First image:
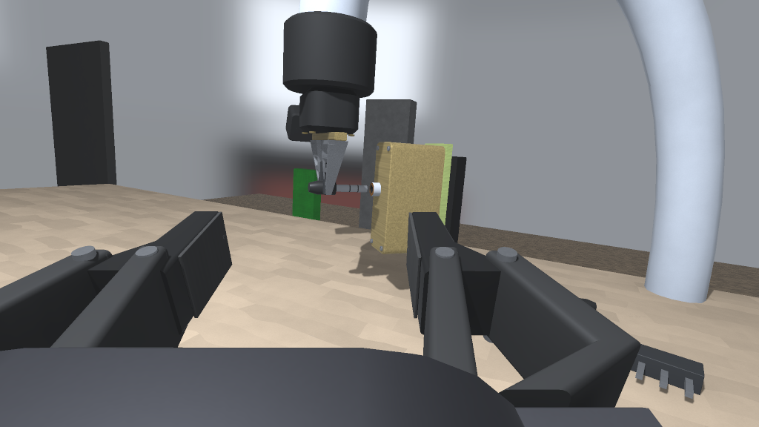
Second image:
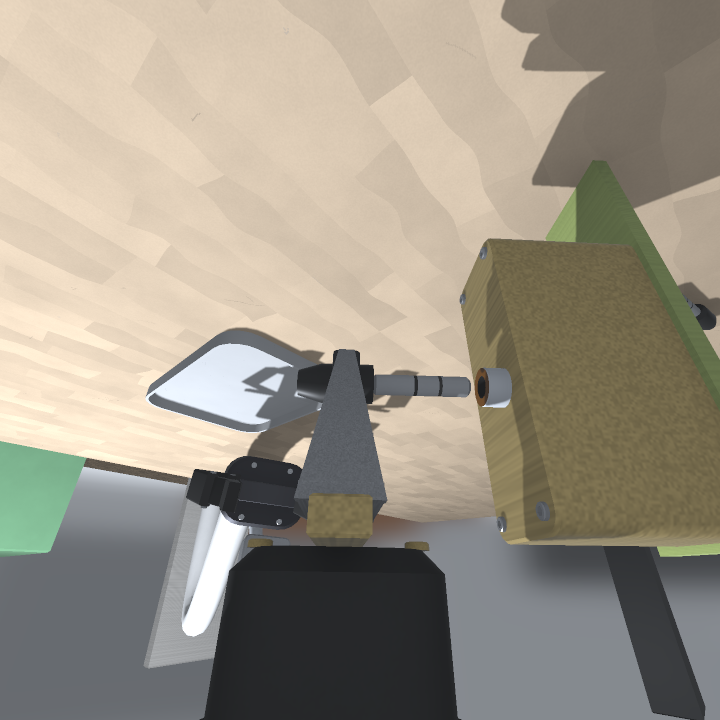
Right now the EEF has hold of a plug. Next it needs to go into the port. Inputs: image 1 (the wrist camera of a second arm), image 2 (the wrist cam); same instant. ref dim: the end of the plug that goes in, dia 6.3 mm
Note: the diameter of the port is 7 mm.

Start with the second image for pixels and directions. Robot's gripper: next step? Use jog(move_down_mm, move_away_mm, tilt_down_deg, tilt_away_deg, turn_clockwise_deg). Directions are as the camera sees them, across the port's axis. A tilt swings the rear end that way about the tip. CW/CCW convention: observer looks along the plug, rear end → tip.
jog(-0.1, 0.2, 0, 0, 0)
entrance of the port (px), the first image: (371,189)
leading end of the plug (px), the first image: (367,188)
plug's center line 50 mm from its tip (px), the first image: (311,187)
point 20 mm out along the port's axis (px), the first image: (350,188)
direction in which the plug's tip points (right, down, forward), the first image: [0.93, 0.00, 0.36]
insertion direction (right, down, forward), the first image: [0.93, 0.00, 0.36]
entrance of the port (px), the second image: (481,387)
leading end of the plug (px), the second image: (468,387)
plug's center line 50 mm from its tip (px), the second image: (307,382)
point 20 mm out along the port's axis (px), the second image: (417,385)
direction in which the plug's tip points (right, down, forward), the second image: [1.00, 0.03, 0.04]
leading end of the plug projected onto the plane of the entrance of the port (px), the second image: (481,387)
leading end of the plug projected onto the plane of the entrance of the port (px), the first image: (371,189)
